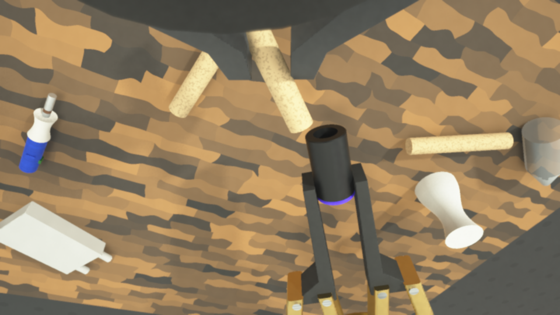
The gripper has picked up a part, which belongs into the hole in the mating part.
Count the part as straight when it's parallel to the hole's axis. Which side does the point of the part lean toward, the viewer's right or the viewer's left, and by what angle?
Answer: The viewer's right, 13°
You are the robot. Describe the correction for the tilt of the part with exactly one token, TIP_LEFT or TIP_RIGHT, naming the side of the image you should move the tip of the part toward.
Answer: TIP_LEFT
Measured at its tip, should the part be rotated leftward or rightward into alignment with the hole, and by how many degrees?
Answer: Leftward, 13°
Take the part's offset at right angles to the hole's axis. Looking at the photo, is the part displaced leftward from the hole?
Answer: Yes
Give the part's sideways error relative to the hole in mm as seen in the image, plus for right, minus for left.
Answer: -8.8 mm
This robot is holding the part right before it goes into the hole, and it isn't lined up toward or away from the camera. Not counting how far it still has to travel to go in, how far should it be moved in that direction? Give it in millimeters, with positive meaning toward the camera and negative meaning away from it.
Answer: -5.3 mm
